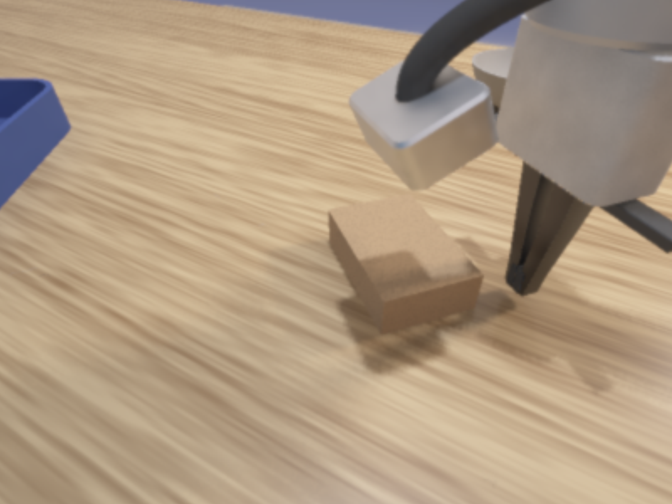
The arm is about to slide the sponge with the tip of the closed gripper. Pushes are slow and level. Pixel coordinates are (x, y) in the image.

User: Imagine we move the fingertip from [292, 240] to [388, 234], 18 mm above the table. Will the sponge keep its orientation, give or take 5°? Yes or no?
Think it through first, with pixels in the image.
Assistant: In the image, it goes mostly right.
The center of mass is at [397, 256]. Projected to the push's height, it's at [398, 249].
The push's line passes above the center of mass.
Pushing right, above the center of mass, turns it clockwise.
Answer: No
